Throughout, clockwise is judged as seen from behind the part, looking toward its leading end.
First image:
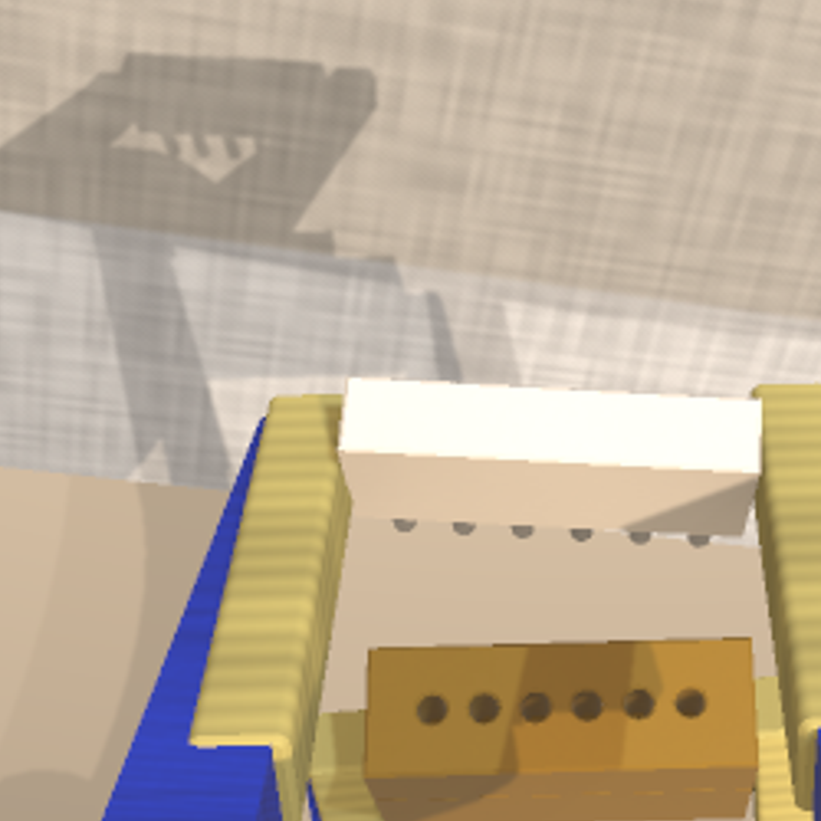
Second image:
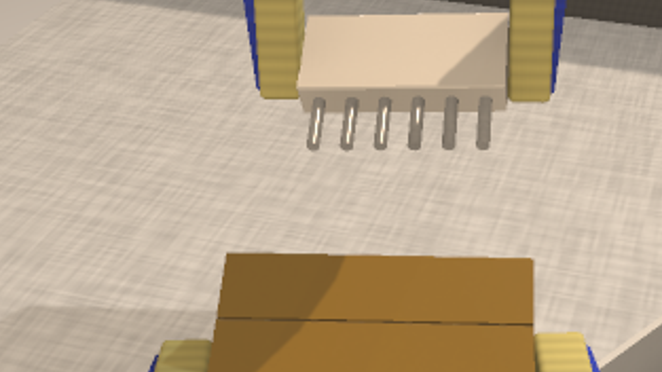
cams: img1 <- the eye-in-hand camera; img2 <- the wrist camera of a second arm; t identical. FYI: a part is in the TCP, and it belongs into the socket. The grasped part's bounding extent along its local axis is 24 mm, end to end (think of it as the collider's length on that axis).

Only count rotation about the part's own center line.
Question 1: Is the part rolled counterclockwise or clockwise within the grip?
Clockwise
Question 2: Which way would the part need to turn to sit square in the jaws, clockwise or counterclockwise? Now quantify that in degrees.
Counterclockwise, 4°
